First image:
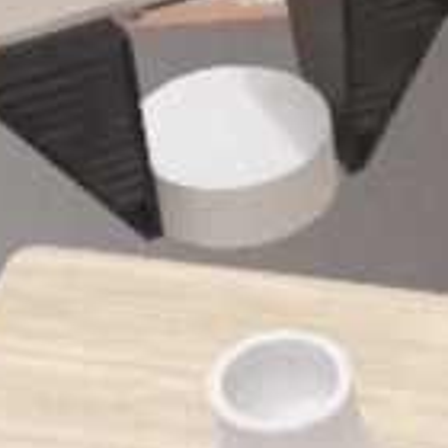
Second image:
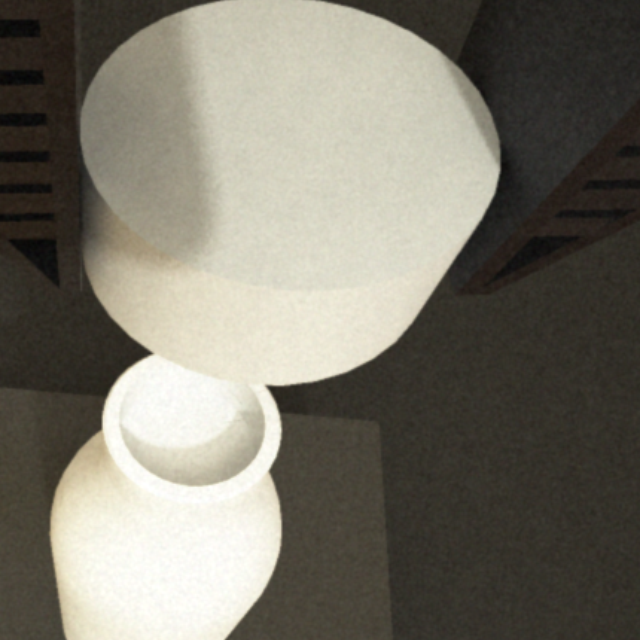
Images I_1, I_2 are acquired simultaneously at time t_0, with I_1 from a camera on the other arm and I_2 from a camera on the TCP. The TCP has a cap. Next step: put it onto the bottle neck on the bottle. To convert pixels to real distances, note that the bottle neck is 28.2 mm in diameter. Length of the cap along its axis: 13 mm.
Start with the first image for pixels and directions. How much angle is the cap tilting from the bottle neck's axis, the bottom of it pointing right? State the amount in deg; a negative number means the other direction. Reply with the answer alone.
0.0
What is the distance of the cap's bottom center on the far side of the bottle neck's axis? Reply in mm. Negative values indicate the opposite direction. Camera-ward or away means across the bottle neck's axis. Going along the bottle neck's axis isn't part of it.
4
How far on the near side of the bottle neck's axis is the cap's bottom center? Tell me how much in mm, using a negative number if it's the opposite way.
-4
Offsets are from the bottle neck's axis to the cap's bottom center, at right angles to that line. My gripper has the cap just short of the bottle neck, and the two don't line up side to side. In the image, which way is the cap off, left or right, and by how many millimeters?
Left, 1 mm
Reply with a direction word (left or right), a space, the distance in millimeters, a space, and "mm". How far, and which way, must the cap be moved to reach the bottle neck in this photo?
right 1 mm
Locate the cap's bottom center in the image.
[240, 185]
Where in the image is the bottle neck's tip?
[280, 379]
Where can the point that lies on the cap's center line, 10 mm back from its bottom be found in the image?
[231, 139]
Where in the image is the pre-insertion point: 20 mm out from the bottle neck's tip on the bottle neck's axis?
[267, 300]
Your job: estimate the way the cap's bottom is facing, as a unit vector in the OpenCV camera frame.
[0.01, 0.65, 0.76]
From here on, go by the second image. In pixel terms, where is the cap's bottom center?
[253, 240]
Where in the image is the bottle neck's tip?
[191, 420]
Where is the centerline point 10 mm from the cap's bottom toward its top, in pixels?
[277, 155]
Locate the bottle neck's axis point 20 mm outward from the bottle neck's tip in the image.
[211, 344]
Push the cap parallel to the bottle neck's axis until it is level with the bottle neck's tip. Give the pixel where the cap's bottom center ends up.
[193, 445]
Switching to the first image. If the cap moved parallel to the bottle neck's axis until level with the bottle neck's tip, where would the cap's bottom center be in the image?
[271, 365]
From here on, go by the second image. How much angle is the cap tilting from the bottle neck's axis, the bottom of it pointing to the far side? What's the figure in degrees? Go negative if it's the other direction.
0.0
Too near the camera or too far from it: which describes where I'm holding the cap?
Too near the camera.
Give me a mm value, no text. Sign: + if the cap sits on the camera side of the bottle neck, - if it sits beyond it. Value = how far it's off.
4
